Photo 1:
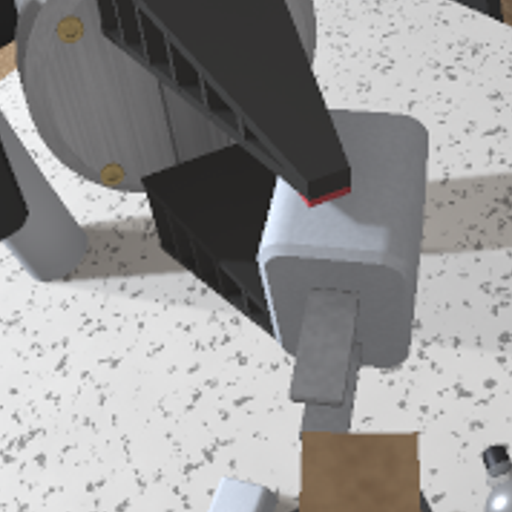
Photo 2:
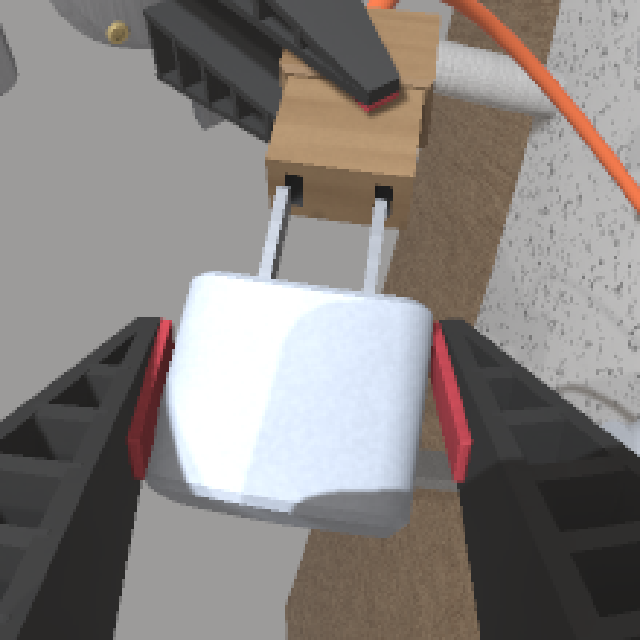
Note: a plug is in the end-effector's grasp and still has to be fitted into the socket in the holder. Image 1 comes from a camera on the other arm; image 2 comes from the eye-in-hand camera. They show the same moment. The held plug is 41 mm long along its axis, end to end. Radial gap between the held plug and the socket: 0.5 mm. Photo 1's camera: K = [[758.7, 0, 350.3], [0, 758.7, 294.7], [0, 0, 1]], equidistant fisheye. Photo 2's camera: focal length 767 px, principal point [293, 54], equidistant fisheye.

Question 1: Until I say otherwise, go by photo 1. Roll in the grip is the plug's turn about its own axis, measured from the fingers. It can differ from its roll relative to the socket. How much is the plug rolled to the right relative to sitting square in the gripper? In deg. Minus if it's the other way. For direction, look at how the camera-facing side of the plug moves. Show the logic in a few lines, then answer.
Across its tip, its midline runs from [294, 421] to [344, 427]
Square in the fingers, that would run from [294, 422] to [344, 427]
So it's rolled about 2° to the right
Answer: 2
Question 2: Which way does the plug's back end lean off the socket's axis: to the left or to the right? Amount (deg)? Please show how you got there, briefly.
Tip at [319, 424]
30 mm back along its center line: [352, 231]
If it were straight, that would be at [325, 228]
The difference has a component of 27.5 px to the right
At about 7.0 px/mm, that's 27.5 / 7.0 = 3.9 mm
Its back end leans asin(3.9 / 30) = 7° that way, so its tip points to the left
Answer: Right, 7°
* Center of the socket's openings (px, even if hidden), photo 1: [360, 463]
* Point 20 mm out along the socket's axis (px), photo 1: [360, 319]
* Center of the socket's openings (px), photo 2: [338, 196]
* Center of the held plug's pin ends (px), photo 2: [332, 203]
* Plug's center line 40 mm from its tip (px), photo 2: [276, 507]
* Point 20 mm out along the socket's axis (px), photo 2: [312, 320]
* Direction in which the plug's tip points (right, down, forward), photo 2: [0.17, -0.76, 0.63]
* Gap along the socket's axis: 5.0 mm
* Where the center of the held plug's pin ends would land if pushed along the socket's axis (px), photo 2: [338, 174]
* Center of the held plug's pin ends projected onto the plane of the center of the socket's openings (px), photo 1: [318, 462]
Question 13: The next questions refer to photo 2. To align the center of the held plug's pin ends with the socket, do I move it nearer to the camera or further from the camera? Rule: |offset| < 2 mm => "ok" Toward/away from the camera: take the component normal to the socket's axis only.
Further
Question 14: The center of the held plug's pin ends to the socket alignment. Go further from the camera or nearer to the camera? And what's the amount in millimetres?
Further, 5.0 mm
